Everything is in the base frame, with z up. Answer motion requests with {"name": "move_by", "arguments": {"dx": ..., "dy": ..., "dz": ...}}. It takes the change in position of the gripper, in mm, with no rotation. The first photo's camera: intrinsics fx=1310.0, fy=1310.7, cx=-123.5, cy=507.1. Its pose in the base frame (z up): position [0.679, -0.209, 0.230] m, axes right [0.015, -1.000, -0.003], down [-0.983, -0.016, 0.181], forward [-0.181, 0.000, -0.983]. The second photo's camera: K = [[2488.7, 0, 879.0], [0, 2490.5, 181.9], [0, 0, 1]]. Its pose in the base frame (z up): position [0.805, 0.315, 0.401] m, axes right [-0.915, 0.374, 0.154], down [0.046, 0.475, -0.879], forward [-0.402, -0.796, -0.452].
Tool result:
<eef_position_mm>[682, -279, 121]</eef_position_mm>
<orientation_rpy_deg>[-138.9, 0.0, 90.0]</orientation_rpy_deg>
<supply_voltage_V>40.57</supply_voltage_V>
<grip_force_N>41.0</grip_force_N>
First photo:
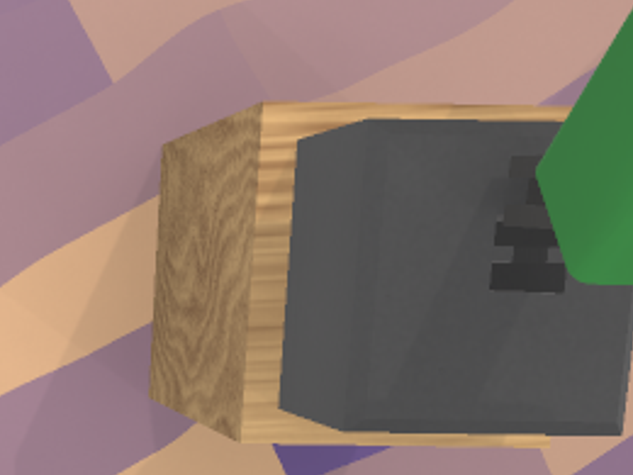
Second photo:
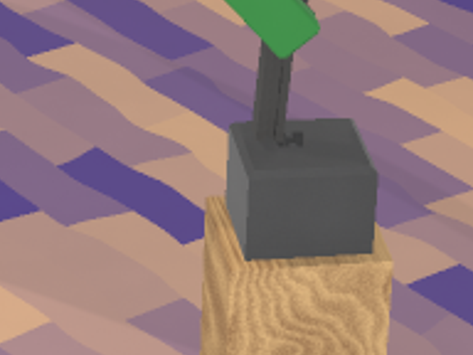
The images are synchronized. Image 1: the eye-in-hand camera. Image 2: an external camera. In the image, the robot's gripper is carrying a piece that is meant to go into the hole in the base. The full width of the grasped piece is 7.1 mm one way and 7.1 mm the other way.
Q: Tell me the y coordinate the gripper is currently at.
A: -279 mm
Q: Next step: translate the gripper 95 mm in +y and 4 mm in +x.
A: {"name": "move_by", "arguments": {"dx": 4, "dy": 95, "dz": 0}}
